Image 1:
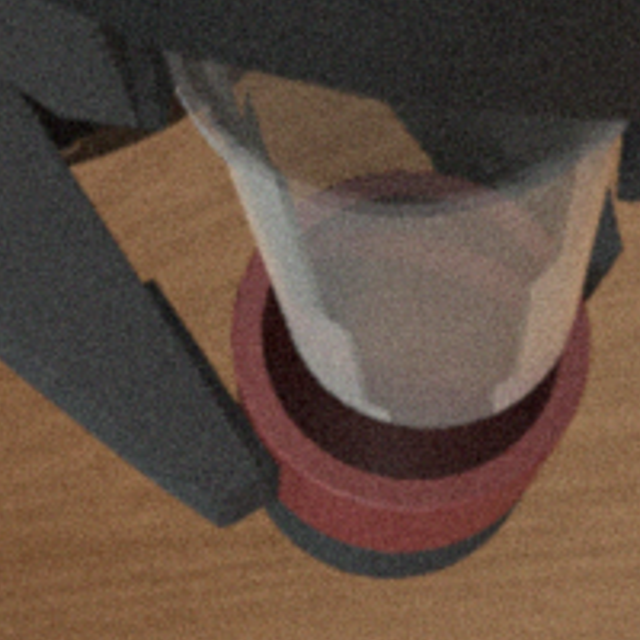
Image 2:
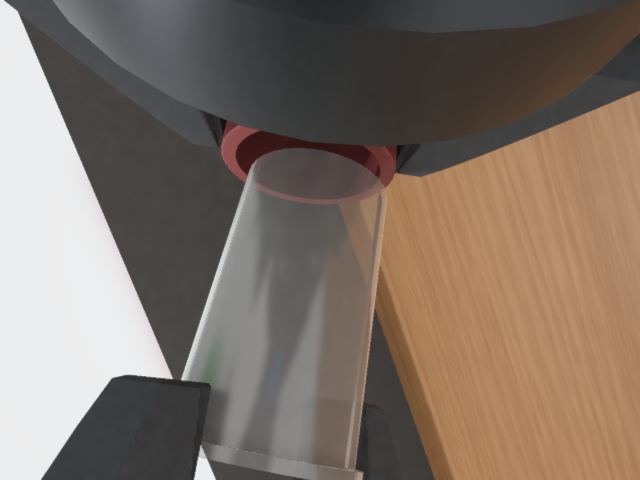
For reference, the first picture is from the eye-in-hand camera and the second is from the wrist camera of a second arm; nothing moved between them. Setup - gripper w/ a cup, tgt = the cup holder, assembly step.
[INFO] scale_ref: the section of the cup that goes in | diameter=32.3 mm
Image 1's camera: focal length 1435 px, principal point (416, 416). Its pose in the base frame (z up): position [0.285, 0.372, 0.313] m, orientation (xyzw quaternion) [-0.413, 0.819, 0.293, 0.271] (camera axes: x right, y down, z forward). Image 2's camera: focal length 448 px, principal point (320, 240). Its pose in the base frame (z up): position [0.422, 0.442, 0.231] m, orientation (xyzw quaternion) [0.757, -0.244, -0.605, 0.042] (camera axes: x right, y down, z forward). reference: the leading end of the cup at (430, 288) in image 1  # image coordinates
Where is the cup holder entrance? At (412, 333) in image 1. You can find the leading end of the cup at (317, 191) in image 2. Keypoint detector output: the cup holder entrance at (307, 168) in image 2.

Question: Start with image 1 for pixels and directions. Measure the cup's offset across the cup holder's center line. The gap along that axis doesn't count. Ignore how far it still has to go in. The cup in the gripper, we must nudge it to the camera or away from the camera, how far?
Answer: To the camera, 3.2 mm.

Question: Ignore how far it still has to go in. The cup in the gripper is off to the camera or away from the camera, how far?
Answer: Away from the camera, 3.2 mm.

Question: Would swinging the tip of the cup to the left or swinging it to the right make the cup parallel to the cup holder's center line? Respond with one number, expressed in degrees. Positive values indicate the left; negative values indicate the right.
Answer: 7

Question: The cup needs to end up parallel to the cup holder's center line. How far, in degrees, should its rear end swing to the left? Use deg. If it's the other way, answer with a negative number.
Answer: -7
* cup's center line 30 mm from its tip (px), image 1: (422, 160)
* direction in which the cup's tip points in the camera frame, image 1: [0.03, 0.30, 0.95]
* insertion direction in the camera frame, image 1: [-0.08, 0.28, 0.96]
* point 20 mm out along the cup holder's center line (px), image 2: (297, 246)
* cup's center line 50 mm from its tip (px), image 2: (267, 419)
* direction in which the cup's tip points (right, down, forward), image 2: [0.18, -0.89, 0.42]
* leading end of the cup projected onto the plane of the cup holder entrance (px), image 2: (320, 166)
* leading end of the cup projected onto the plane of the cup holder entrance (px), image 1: (425, 309)

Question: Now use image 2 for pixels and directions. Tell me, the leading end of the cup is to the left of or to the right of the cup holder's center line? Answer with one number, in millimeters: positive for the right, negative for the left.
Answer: 2.9

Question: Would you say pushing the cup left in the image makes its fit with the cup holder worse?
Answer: No
